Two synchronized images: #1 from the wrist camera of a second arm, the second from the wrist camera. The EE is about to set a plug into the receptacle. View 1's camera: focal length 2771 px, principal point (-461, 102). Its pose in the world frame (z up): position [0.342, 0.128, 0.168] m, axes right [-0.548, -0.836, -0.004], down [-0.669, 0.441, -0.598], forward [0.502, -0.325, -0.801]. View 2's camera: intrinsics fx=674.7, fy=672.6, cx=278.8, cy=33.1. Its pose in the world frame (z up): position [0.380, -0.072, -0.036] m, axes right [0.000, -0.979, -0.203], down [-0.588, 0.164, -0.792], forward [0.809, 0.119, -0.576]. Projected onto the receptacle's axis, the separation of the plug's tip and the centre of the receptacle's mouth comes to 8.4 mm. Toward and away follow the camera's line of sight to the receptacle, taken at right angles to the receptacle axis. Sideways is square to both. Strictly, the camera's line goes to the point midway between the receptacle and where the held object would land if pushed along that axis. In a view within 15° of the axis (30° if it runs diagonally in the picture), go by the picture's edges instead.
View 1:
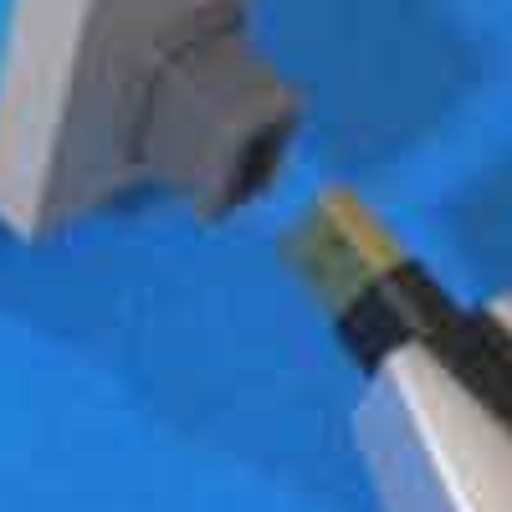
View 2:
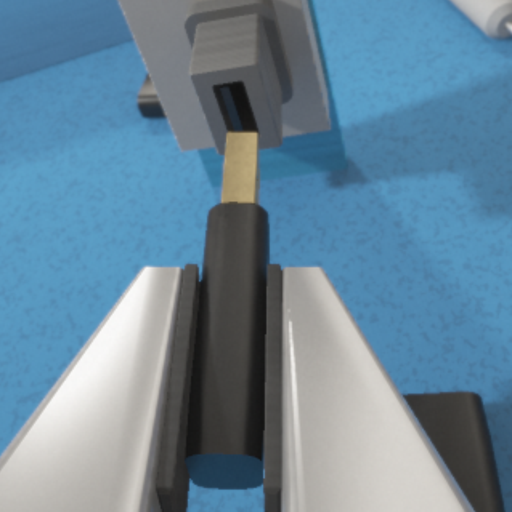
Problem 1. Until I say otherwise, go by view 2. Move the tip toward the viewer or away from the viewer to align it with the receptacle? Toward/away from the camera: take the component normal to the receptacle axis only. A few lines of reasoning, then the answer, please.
View 2: tip at (244, 156), receptacle at (237, 112)
View 1: tip at (309, 213), receptacle at (256, 164)
Let g be the gap along the axis, d the offset away from view 2's camera, and s the offset to the right in view 2
s ≈ 1.5 mm
In view 2 it looks 6.3 mm out along the axis: 0.68 g + 0.73 d - 0.01 s = 6.3
In view 1 it looks 8.5 mm out along the axis: 0.94 g + 0.22 d + 0.25 s = 8.5
Solving: g = 8.5 mm, d = 0.8 mm
Answer: Toward
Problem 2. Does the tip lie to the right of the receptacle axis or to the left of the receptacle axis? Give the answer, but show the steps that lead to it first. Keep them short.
Tip at (244, 156), receptacle at (237, 112)
Gap along the axis ≈ 8.4 mm
Pushed straight in, it lands at (246, 117)
Its miss has a component of 9.6 px to the right
Scale that way ≈ 6.34 px/mm
Offset = 9.6 / 6.34 = 1.5 mm
Answer: Right
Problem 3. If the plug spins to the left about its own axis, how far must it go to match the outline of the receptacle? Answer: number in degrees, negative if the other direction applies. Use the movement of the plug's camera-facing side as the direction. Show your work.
Across its tip, its midline runs from (228, 156) to (259, 156)
Matched to the receptacle, that would run from (229, 157) to (258, 154)
So it's rolled about 12° to the right
Answer: 12
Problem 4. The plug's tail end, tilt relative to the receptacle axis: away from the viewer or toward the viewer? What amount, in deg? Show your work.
If it were straight, the plug would be seen about 46° from end-on
It's seen about 54° from end-on
Its tail end leans 54 - 46 = 8° away from the viewer, so its tip points toward the viewer
Answer: Away, 8 degrees
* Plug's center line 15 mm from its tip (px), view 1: (388, 312)
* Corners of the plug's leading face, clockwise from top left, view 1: (319, 192), (345, 180), (299, 234), (274, 246)
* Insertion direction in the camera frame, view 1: [-0.55, -0.67, 0.50]
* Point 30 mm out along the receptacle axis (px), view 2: (224, 280)
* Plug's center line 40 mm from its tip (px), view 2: (225, 467)
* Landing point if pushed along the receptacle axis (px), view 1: (261, 166)
